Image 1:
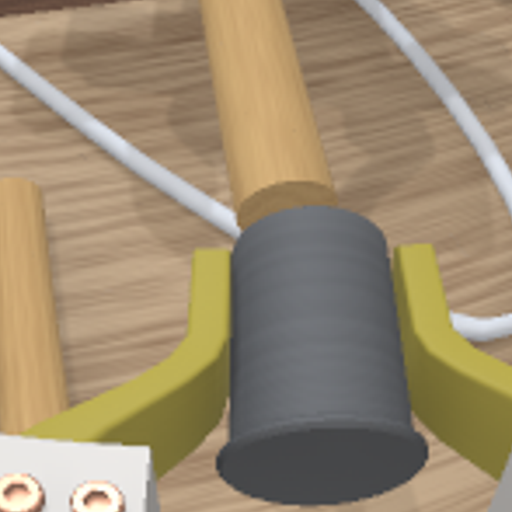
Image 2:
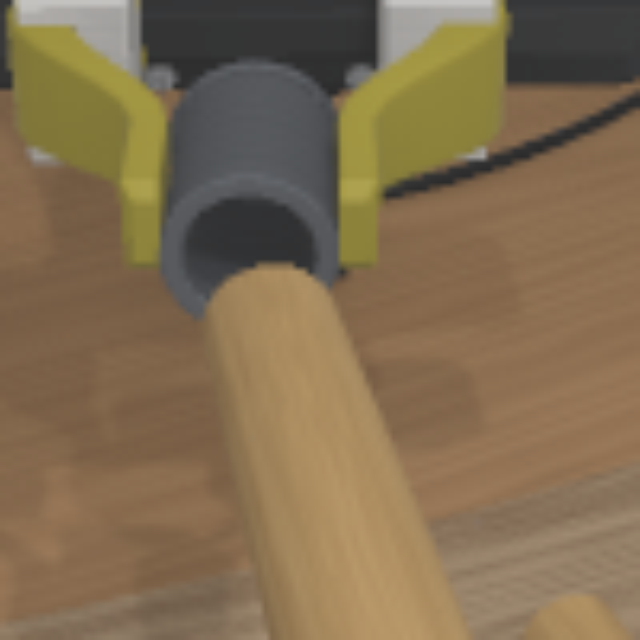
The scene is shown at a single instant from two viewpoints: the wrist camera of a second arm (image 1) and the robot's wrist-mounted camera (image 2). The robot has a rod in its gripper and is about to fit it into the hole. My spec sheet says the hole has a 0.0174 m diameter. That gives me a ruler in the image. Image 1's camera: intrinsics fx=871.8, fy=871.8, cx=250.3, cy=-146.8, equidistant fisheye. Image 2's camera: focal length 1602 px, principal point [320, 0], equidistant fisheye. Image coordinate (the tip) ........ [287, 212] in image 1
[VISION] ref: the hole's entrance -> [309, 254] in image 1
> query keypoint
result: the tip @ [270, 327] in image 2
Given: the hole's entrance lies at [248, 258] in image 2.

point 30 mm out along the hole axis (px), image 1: [301, 124]
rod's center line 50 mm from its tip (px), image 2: [339, 547]
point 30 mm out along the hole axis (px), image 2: [241, 385]
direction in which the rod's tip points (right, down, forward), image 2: [-0.16, -0.24, 0.96]
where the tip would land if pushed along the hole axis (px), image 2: [271, 281]
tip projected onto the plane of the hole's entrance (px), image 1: [289, 267]
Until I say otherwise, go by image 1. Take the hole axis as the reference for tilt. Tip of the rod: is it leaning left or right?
Right.
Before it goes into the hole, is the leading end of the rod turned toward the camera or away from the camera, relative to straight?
away
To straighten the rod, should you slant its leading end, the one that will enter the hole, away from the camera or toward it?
toward
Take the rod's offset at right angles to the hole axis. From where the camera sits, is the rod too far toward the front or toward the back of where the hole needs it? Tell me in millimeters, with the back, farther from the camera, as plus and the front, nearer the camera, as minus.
+3.2 mm
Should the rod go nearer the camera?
Yes
